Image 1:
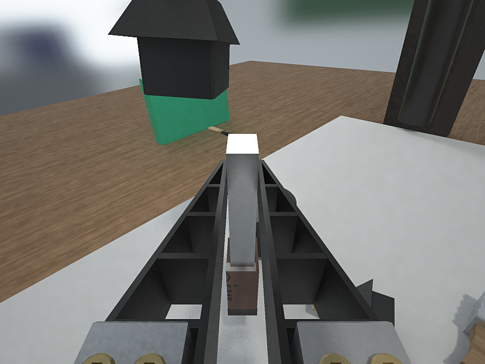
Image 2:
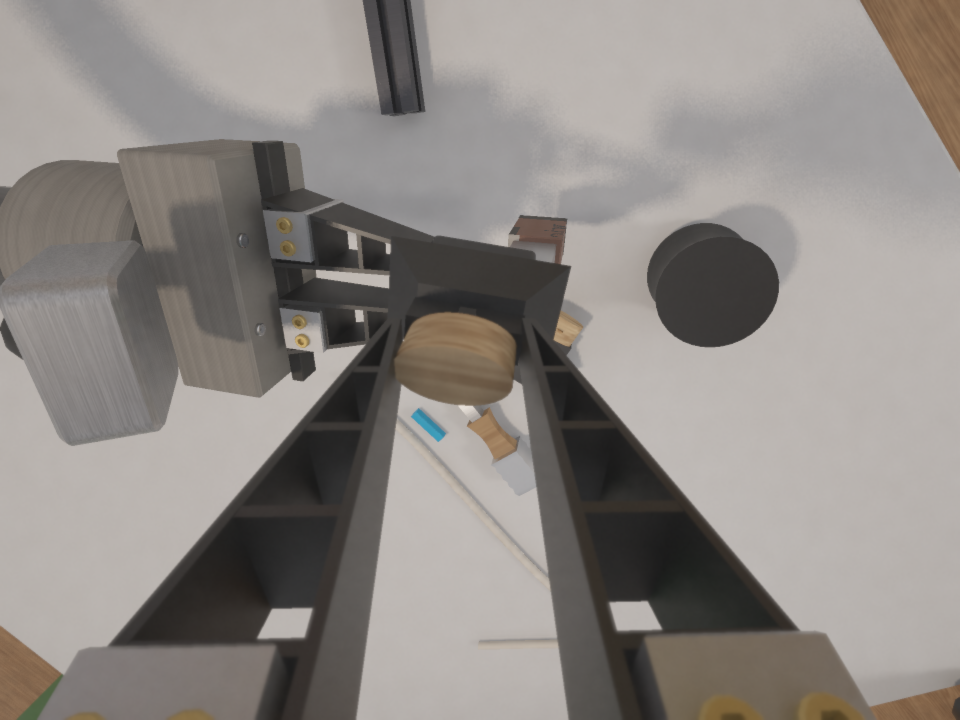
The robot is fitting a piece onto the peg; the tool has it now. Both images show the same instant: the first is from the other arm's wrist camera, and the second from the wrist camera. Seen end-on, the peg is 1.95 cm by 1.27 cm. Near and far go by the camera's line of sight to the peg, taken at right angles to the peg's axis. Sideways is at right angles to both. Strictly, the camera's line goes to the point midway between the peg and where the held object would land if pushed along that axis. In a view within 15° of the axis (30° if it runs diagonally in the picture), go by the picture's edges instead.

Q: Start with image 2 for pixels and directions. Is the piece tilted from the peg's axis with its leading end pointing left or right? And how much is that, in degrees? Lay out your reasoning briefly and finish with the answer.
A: Leading end at [479, 279]
50 mm back along its center line: [453, 372]
If it were straight, that would be at [429, 359]
The difference has a component of 26.6 px right
At about 5.05 px/mm, that's 26.6 / 5.05 = 5.3 mm
Its tail end leans asin(5.3 / 50) = 6° that way, so its leading end points left
Answer: Left, 6 degrees

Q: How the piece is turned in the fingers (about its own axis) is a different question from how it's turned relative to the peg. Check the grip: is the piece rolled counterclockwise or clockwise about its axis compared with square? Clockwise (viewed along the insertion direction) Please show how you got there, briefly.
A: Across its leading end, its midline runs from [430, 271] to [529, 288]
Square in the fingers, that would run from [430, 277] to [530, 282]
So it's rolled about 7° clockwise
Answer: Clockwise

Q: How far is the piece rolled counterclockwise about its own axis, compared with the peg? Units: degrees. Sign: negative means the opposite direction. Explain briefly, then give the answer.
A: Across its leading end, its midline runs from [430, 271] to [529, 288]
Matched to the peg, that would run from [430, 276] to [530, 282]
So it's rolled about 6° clockwise
Answer: -6

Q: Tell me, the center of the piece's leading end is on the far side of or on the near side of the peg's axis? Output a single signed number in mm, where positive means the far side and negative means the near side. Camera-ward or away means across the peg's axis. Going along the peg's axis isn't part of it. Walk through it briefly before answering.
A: Image 2: leading end at [479, 279], peg at [512, 310]
Image 1: leading end at [191, 90], peg at [242, 142]
Let g be the gap along the axis, d the offset away from image 2's camera, and s the offset to the right in image 2
s ≈ -13.3 mm
In image 2 it looks -4.8 mm out along the axis: 0.39 g + 0.92 d + 0.09 s = -4.8
In image 1 it looks 17.8 mm out along the axis: 0.91 g - 0.15 d + 0.38 s = 17.8
Solving: g = 22.9 mm, d = -13.6 mm
Answer: -13.6

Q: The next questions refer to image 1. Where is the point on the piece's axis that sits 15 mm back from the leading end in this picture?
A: [189, 41]

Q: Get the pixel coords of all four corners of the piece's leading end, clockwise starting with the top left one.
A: [141, 94], [175, 83], [229, 87], [214, 100]

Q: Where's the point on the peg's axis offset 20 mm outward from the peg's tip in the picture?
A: [242, 93]

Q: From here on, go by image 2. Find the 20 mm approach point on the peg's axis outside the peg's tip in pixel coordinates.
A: [503, 334]

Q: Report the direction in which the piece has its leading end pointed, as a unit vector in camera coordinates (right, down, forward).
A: [0.11, -0.51, 0.86]

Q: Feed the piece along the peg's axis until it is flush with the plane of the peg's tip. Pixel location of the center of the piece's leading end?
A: [493, 257]

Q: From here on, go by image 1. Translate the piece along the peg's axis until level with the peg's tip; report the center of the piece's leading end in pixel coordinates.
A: [198, 150]
